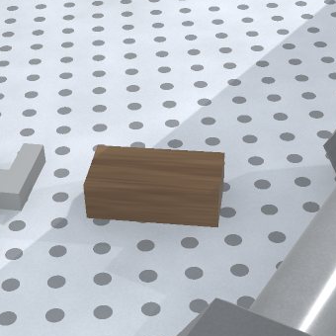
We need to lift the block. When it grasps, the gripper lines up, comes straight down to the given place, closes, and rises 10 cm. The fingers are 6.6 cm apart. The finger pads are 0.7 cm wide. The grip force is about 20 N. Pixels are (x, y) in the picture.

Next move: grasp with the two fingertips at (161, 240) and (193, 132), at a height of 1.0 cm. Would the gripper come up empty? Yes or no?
No
